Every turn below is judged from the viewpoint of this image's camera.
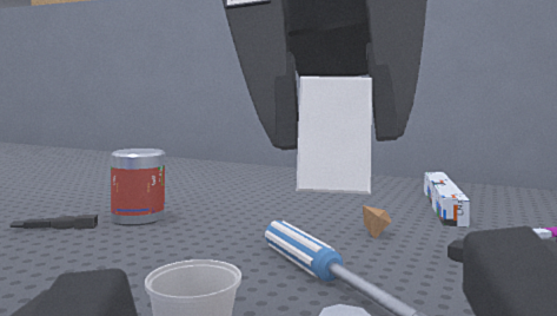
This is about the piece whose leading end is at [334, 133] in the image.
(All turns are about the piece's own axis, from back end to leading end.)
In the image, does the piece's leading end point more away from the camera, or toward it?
toward
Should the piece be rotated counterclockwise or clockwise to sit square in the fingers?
counterclockwise
